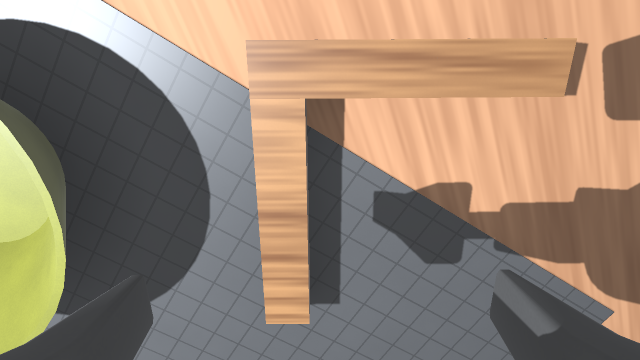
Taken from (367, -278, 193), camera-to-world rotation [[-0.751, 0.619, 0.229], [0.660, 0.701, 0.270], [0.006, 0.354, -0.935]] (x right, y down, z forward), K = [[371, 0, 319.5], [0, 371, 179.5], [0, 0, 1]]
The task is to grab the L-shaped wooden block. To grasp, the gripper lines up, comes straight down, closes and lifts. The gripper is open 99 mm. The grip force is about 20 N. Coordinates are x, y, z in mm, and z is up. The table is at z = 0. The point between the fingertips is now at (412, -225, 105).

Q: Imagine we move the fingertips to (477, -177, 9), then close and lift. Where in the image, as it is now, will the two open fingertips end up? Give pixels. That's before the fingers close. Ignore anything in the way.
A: (209, 302) and (373, 300)

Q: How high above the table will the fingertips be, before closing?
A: 9 mm

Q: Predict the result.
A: It's held firmly, and lifts cleanly.

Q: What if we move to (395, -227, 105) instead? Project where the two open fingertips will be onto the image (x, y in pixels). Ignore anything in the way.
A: (182, 261) and (540, 255)

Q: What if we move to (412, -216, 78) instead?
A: (199, 265) and (473, 261)
